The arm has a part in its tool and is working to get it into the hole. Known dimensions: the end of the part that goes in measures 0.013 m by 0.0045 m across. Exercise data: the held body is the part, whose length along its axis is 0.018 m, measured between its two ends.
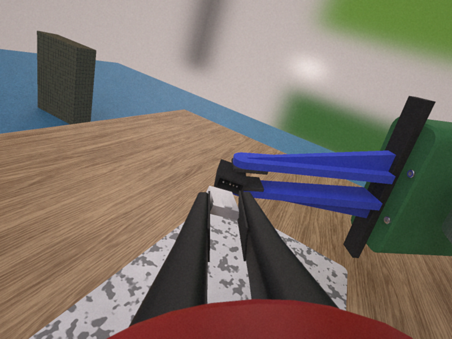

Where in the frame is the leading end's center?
(218, 192)

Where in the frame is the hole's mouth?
(230, 185)

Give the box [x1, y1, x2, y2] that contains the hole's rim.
[216, 177, 243, 193]

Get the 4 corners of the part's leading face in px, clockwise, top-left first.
(209, 185), (231, 191), (228, 198), (205, 192)

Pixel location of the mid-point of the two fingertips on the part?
(224, 205)

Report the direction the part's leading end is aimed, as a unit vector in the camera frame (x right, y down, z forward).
[-0.20, -0.47, 0.86]

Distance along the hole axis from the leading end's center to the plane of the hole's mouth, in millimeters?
8.5 mm

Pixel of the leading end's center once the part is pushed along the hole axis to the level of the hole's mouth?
(220, 184)

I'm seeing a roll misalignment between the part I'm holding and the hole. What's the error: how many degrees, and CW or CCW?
5° CW

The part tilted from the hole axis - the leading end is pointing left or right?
Left

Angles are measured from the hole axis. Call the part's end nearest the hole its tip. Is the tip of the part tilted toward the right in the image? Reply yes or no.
no

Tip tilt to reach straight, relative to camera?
3° away from the camera.

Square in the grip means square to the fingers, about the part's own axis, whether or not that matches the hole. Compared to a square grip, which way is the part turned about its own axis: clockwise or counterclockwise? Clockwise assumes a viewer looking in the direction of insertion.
Clockwise

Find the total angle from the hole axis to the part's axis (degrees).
15°
